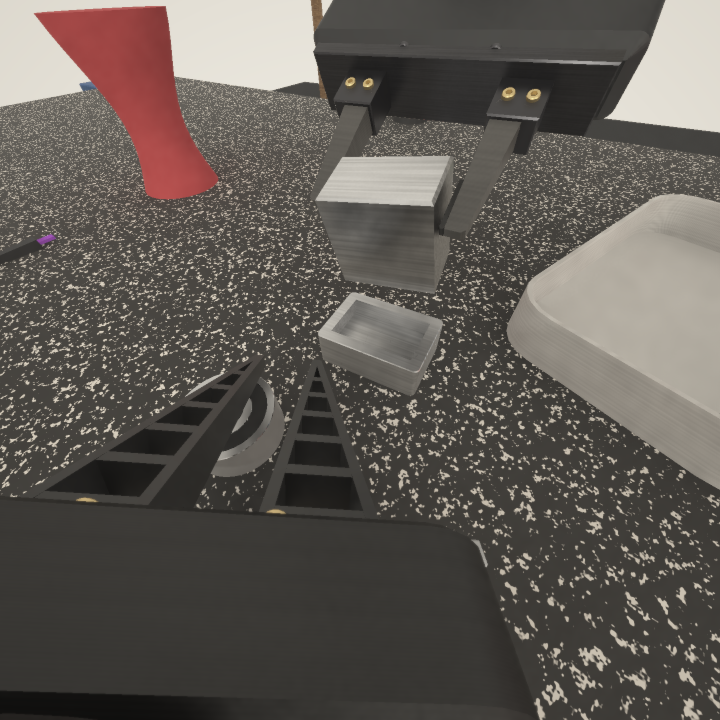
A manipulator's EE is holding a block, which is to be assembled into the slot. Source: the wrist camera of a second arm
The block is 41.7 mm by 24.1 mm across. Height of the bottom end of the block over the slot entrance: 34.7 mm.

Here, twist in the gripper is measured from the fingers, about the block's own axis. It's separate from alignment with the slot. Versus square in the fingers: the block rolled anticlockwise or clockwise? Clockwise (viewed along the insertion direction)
Anticlockwise
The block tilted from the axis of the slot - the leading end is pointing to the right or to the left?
Right
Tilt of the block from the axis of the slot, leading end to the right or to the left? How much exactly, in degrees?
10 degrees right
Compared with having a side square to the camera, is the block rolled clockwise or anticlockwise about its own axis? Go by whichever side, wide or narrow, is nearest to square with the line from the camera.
Clockwise
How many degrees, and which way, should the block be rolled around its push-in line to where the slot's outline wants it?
5° clockwise.
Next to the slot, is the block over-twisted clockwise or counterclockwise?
counterclockwise
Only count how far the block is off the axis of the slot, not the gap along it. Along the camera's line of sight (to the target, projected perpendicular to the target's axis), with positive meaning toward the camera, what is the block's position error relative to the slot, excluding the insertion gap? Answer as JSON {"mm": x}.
{"mm": -4.0}
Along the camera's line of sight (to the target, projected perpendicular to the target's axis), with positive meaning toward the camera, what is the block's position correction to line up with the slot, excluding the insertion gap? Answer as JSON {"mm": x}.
{"mm": 4.0}
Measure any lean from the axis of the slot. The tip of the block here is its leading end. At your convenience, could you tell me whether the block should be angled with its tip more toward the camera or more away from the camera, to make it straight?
Toward
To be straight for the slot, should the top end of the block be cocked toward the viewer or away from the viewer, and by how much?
Away from the viewer, 11°
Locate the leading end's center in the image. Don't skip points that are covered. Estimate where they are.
[396, 267]
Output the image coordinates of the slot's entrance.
[380, 327]
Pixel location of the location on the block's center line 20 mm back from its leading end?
[390, 231]
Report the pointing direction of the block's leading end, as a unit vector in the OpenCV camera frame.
[0.22, 0.46, 0.86]
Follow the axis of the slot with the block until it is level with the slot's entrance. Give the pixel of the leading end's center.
[392, 322]
